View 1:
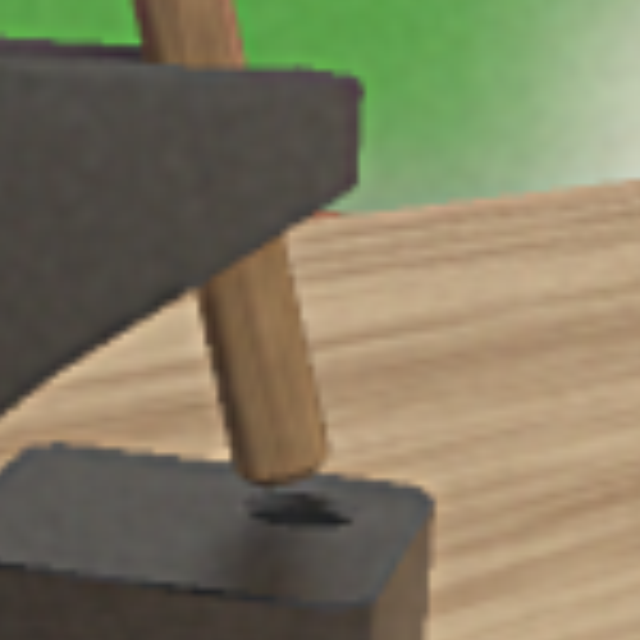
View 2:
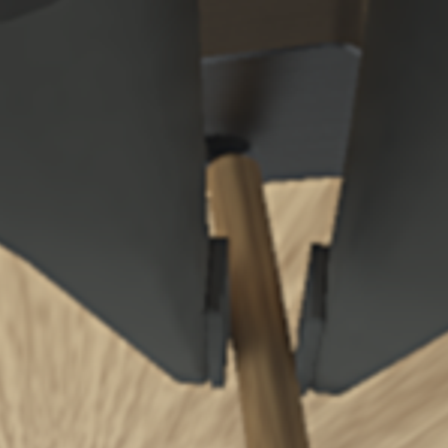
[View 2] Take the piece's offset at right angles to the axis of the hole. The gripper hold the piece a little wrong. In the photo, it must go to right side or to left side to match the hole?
Left side
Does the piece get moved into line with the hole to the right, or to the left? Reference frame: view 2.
left
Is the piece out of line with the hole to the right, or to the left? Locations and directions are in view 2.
right
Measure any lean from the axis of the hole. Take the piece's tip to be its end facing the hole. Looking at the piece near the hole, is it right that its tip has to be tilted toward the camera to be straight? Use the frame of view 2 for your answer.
Yes
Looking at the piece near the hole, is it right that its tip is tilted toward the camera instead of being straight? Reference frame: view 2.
No
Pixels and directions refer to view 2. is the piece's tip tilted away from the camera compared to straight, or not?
yes
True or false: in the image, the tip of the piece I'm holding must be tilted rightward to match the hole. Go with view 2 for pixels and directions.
True
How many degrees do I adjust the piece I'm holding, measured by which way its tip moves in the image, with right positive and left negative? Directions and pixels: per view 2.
11°
